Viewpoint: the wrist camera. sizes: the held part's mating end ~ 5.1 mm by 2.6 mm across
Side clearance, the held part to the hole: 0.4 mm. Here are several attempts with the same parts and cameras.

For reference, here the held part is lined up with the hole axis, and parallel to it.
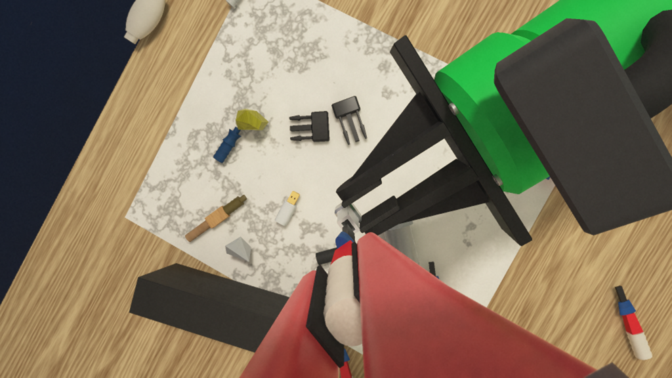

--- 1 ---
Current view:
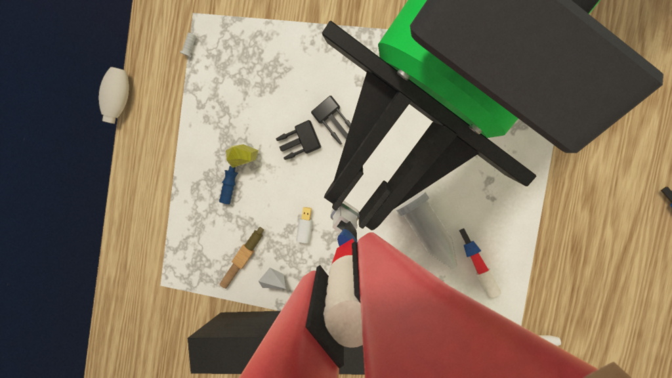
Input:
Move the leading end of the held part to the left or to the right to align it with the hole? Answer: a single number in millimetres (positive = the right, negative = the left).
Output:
-2.4
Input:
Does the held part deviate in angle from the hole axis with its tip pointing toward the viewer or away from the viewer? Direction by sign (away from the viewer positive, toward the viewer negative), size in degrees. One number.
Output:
-1.5
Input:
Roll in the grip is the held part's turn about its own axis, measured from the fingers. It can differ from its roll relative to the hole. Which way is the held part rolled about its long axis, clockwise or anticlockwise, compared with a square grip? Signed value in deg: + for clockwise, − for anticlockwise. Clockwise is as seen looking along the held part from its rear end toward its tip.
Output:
+2.2
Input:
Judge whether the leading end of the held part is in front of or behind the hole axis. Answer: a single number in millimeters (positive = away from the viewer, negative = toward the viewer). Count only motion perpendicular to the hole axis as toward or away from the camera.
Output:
0.0
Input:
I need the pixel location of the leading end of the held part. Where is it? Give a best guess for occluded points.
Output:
(350, 227)
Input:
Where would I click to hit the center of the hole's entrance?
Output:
(344, 227)
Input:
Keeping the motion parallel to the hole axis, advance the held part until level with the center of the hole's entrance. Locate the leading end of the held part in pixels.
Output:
(350, 227)
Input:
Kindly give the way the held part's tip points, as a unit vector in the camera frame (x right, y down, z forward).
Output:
[0.03, -0.23, 0.97]

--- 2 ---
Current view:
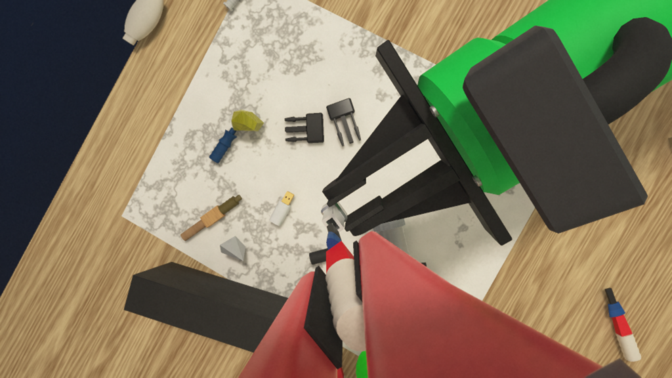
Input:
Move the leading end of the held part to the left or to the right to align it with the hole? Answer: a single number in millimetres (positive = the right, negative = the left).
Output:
-0.1
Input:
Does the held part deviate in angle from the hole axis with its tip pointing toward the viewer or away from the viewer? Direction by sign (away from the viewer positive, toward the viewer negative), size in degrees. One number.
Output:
-1.4
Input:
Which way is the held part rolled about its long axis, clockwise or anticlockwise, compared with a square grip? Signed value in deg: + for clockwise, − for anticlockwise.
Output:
+0.3
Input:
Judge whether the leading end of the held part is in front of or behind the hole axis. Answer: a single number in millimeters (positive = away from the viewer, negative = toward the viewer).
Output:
-1.3
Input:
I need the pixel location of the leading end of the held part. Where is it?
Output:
(332, 228)
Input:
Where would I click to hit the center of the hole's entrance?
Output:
(332, 224)
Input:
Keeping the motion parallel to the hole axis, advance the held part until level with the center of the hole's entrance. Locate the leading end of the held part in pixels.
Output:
(333, 222)
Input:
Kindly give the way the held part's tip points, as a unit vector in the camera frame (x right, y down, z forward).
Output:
[-0.12, -0.24, 0.96]

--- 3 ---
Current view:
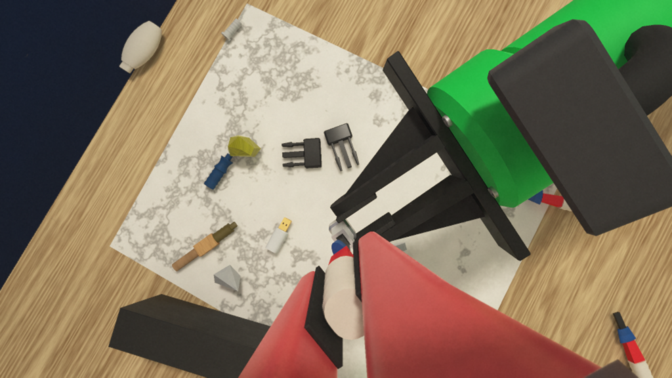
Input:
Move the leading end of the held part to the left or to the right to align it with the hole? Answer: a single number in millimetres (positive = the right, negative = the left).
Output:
0.0
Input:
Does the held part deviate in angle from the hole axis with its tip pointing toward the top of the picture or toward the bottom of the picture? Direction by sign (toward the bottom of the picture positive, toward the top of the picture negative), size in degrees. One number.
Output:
+0.1
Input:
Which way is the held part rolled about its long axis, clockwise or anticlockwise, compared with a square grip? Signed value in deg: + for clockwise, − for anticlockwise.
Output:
-0.1
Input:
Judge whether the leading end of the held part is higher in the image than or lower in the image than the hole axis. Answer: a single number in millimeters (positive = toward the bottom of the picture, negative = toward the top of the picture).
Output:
0.0
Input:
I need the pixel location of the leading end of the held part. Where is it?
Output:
(343, 241)
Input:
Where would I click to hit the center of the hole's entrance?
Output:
(343, 241)
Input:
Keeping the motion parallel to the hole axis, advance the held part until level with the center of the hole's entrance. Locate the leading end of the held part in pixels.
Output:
(343, 241)
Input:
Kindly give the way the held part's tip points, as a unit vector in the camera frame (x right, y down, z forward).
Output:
[-0.01, -0.10, 0.99]

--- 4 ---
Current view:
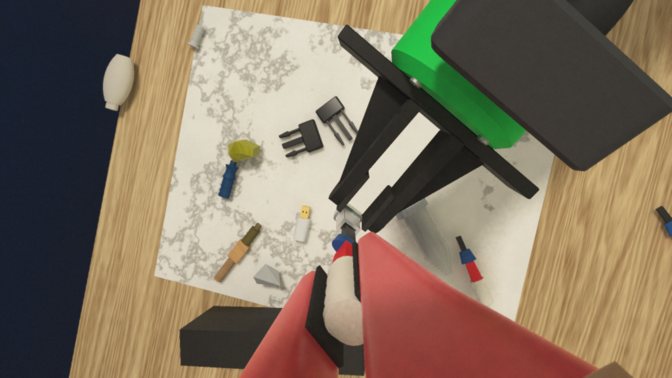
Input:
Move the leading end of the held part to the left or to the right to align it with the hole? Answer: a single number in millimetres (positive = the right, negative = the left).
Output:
0.0
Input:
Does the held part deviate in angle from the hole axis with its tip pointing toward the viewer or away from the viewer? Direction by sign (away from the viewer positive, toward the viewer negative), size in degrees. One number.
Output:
0.0
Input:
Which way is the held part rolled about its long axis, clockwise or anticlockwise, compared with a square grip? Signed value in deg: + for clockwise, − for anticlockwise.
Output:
-16.6
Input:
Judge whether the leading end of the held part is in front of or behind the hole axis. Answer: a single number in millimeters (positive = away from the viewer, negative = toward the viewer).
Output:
0.0
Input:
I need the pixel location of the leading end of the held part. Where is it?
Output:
(348, 230)
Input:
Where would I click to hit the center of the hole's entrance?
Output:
(348, 229)
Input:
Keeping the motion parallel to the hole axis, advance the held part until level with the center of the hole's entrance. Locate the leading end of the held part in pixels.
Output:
(348, 229)
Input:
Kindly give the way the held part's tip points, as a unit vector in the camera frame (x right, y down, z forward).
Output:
[0.01, -0.20, 0.98]

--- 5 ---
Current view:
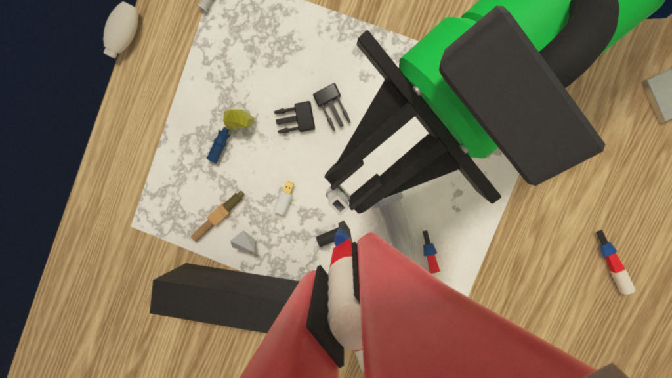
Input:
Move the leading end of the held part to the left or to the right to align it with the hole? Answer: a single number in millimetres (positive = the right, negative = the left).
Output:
-1.6
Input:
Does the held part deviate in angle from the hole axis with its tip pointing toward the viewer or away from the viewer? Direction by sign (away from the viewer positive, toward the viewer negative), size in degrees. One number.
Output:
0.0
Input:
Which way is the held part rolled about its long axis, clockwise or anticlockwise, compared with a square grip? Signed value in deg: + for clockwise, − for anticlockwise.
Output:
+3.5
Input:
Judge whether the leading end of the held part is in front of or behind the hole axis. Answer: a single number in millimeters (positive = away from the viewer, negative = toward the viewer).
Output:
+1.0
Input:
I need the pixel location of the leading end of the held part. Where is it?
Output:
(344, 226)
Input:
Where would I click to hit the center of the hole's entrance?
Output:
(338, 205)
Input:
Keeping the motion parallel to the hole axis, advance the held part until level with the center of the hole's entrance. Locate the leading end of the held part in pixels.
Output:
(342, 207)
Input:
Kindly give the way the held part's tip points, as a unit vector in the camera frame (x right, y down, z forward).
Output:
[-0.02, -0.25, 0.97]

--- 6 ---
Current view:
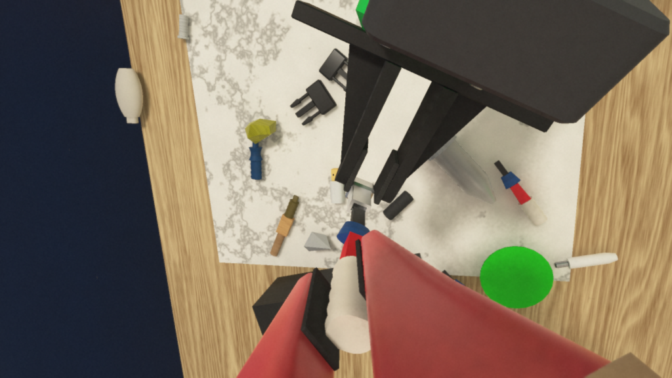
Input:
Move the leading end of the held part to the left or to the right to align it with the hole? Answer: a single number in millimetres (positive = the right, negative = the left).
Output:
+0.2
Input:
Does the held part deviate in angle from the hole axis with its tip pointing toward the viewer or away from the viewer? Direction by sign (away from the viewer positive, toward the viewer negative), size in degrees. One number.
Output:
+0.1
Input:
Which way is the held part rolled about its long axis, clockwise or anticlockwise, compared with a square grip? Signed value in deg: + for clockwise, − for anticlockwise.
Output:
-32.5
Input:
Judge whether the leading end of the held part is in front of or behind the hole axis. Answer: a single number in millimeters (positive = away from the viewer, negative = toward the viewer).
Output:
-0.1
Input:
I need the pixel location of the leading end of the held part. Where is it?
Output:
(358, 210)
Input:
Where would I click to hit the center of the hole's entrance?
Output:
(358, 208)
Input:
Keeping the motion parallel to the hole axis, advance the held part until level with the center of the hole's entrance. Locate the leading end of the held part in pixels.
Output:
(358, 208)
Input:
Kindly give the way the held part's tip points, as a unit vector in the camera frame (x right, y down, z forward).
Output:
[0.07, -0.37, 0.92]

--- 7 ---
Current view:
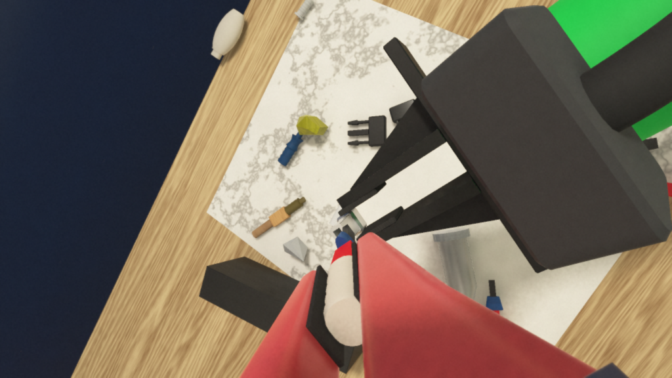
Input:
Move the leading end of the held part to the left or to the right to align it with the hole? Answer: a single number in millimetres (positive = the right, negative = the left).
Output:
-3.9
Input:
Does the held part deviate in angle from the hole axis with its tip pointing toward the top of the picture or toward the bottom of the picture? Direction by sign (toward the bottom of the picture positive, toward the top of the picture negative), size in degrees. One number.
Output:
-0.2
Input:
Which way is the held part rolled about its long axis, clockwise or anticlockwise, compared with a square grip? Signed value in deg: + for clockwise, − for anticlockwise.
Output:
0.0
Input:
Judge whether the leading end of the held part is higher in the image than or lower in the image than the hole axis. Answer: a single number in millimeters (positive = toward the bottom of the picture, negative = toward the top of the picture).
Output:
-2.9
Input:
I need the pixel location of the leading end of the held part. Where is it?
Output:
(348, 230)
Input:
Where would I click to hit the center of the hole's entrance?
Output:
(339, 235)
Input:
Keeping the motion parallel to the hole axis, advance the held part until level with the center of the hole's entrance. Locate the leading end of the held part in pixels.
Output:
(349, 229)
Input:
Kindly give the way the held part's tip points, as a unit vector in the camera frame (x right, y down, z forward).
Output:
[0.02, -0.20, 0.98]
